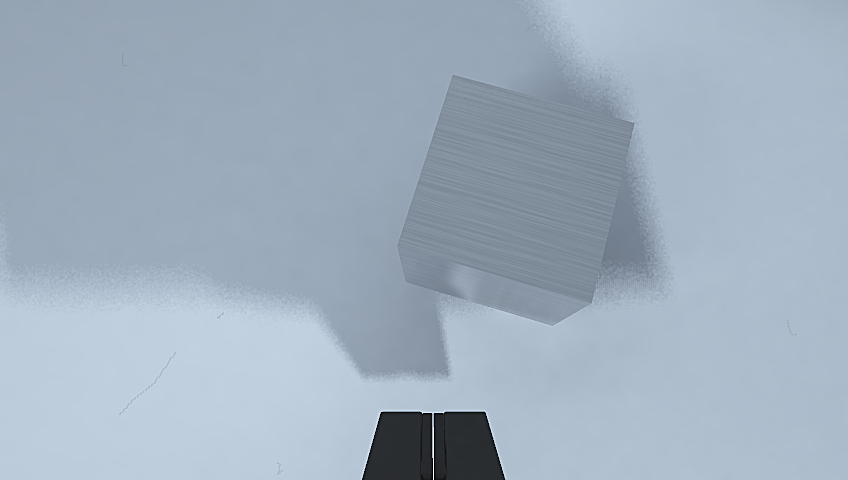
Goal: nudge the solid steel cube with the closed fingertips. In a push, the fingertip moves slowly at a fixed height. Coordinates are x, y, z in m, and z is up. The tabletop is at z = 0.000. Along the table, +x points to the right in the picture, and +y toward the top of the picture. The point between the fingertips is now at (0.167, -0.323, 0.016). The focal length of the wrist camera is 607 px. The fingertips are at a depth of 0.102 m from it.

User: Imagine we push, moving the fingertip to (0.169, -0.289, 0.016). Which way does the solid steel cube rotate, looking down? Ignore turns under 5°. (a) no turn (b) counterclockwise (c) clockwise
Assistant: c

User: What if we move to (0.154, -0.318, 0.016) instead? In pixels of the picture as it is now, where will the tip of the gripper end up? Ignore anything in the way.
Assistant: (357, 415)

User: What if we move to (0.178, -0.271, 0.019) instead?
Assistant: (492, 149)

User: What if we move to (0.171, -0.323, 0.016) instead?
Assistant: (454, 444)

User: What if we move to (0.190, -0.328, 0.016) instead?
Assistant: (568, 479)
